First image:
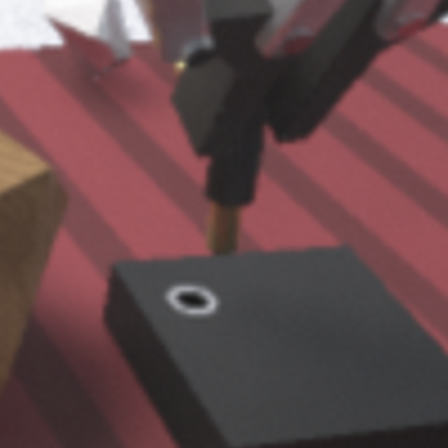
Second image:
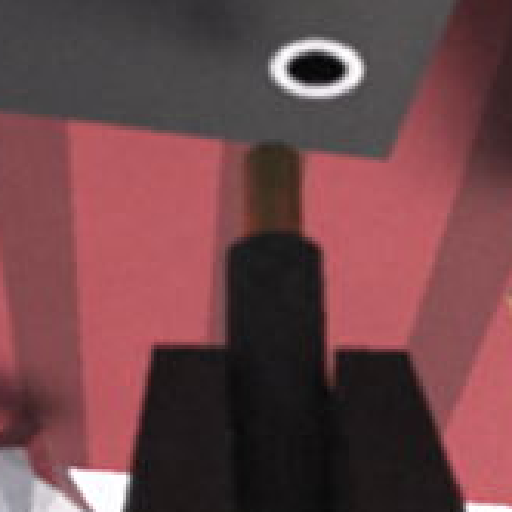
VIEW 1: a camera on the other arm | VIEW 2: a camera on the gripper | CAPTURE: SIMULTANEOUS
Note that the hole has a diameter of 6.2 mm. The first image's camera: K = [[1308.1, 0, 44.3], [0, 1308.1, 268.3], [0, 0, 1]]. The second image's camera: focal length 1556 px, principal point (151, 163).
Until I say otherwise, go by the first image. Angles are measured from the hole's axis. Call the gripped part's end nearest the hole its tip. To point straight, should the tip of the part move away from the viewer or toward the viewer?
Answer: toward
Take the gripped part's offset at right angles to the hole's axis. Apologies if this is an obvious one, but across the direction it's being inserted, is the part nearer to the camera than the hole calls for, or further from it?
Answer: further
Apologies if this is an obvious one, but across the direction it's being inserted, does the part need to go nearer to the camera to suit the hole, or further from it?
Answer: nearer
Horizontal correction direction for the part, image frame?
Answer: left
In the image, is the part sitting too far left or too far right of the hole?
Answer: Right
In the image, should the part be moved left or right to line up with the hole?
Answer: Left
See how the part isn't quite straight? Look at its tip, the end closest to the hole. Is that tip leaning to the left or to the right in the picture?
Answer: Right
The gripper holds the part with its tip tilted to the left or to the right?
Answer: The tip is tilted to the right.
